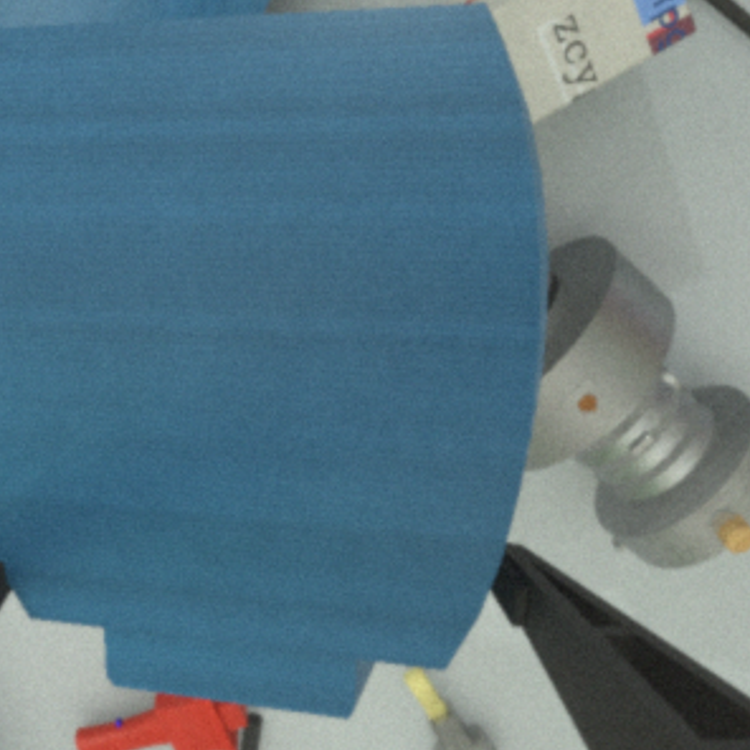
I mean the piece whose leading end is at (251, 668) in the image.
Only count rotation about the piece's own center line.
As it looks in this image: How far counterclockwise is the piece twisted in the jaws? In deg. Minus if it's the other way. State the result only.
-17
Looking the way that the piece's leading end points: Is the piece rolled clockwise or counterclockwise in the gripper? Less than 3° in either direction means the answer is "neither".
Clockwise
